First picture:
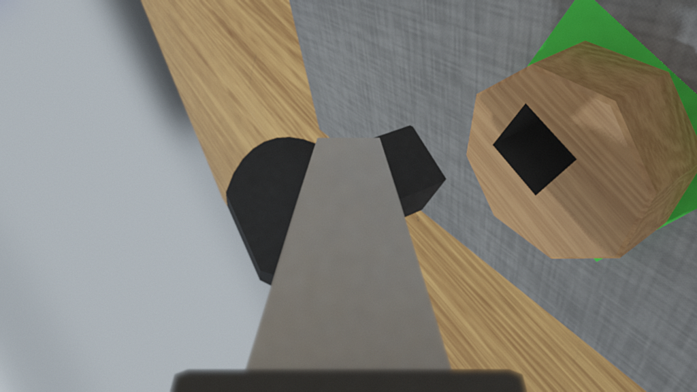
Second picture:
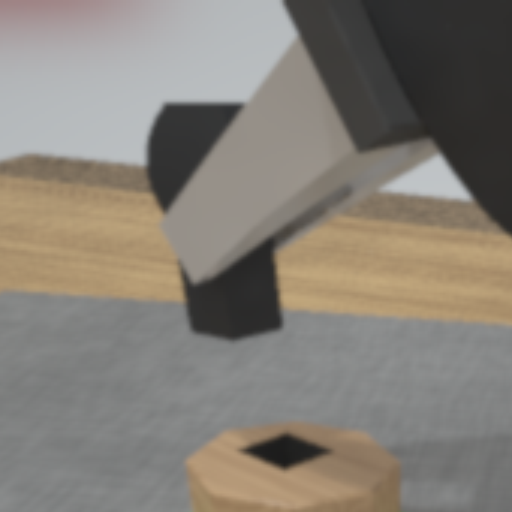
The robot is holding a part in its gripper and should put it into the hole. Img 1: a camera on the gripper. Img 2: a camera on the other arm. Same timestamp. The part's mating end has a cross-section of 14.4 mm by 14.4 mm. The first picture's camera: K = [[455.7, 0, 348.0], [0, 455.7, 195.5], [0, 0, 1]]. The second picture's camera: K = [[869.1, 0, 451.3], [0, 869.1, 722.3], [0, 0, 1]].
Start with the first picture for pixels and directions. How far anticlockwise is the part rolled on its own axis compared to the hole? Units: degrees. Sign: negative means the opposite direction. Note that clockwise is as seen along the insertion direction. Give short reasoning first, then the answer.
Across its tip, its midline runs from (403, 143) to (434, 193)
Matched to the hole, that would run from (403, 144) to (434, 193)
So it's rolled about 2° clockwise
Answer: -2

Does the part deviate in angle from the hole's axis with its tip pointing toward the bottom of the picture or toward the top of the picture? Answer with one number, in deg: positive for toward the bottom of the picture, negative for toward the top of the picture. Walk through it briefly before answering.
Tip at (418, 168)
30 mm back along its center line: (295, 215)
If it were straight, that would be at (301, 226)
The difference has a component of 12.9 px toward the top of the picture
At about 5.05 px/mm, that's 12.9 / 5.05 = 2.6 mm
Its rear end leans asin(2.6 / 30) = 5° that way, so its tip points toward the bottom of the picture
Answer: 5

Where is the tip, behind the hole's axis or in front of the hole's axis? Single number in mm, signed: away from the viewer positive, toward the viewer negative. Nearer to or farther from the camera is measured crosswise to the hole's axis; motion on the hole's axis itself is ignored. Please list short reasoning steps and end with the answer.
The first picture: tip at (418, 168), hole at (530, 151)
The second picture: tip at (237, 331), hole at (285, 450)
Let g be the gap along the axis, d the offset away from the first picture's camera, and s the offset downward in the first picture
s ≈ -8.4 mm
In the first picture it looks 21.6 mm out along the axis: 0.71 g + 0.7 d + 0.04 s = 21.6
In the second picture it looks 25.2 mm out along the axis: 0.93 g - 0.16 d - 0.34 s = 25.2
Solving: g = 25.0 mm, d = 5.9 mm
Answer: 5.9

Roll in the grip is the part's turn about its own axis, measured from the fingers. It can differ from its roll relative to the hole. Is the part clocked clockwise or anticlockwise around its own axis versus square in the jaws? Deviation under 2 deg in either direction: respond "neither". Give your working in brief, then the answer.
Across its tip, its midline runs from (403, 143) to (434, 193)
Square in the fingers, that would run from (401, 150) to (437, 187)
So it's rolled about 20° clockwise
Answer: Clockwise

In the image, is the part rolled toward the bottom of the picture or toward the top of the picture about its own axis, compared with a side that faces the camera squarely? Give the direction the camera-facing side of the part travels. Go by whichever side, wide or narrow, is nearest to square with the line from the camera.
Up

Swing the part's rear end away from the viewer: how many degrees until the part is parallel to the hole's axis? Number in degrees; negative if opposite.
-2

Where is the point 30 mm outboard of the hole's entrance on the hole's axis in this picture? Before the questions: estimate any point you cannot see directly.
(432, 205)

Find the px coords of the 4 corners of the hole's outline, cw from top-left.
(525, 102), (577, 159), (535, 195), (492, 144)

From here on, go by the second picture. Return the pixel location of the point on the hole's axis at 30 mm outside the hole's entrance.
(277, 314)

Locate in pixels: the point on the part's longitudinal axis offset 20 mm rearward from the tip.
(222, 227)

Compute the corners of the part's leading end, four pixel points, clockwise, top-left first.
(192, 332), (242, 321), (281, 329), (232, 341)

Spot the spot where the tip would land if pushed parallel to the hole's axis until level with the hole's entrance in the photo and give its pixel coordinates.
(247, 442)

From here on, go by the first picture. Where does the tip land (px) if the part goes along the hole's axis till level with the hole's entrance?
(497, 128)

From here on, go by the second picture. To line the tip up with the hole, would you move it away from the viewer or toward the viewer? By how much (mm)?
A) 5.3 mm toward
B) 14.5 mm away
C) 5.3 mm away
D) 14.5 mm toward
A
